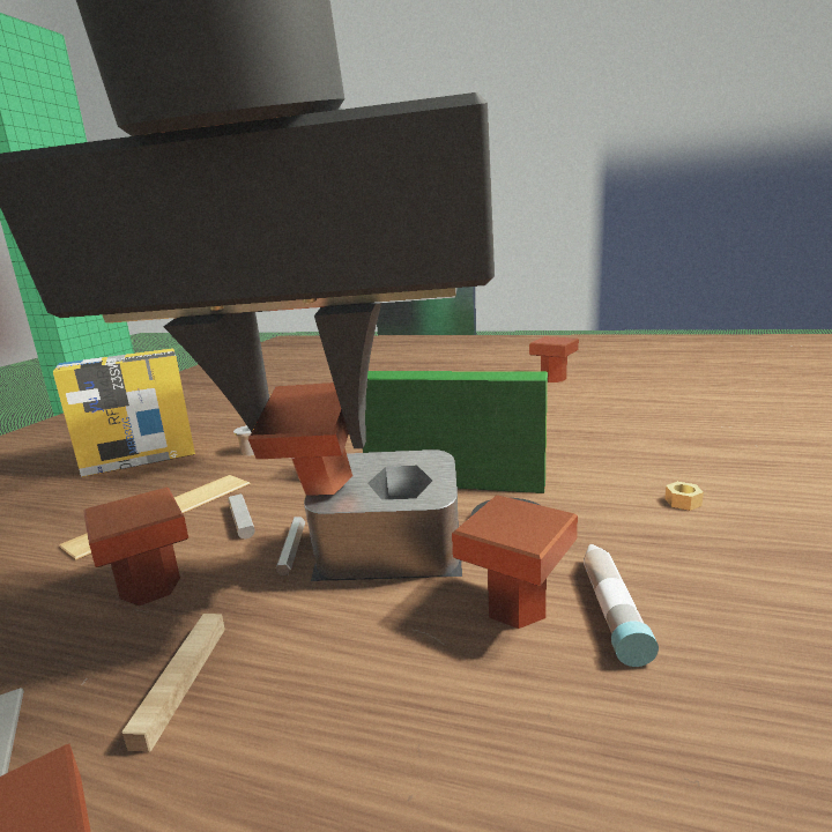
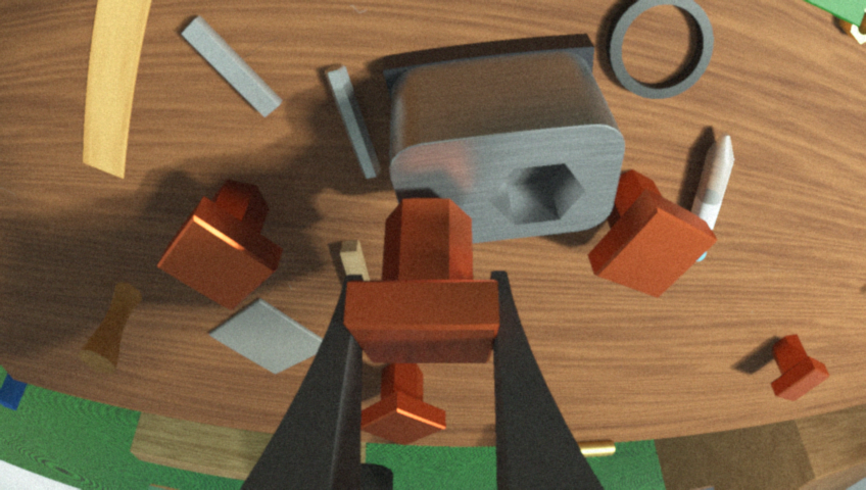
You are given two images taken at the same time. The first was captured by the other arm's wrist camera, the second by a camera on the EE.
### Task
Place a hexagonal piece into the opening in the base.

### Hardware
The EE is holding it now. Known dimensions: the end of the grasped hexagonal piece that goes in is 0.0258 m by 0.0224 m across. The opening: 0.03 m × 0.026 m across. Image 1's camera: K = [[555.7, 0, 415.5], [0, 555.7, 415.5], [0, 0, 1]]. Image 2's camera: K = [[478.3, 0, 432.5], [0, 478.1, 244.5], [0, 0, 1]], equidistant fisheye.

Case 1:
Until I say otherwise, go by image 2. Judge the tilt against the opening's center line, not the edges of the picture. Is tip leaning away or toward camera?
toward

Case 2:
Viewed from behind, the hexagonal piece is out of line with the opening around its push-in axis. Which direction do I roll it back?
Counterclockwise

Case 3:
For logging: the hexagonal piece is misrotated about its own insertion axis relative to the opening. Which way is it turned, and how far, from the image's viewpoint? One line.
clockwise 5.3 degrees

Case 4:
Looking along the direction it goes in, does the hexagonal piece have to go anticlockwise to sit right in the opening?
Yes

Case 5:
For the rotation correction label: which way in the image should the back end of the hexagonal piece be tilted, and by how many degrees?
Right, 4.7°

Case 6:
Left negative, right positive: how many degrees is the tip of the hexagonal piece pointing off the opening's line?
4.7°

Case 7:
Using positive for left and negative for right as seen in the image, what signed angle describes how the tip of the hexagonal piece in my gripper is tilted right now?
-4.7°

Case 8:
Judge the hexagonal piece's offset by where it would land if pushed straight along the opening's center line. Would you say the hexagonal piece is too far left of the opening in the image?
Yes

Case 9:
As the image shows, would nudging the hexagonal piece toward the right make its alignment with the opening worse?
No
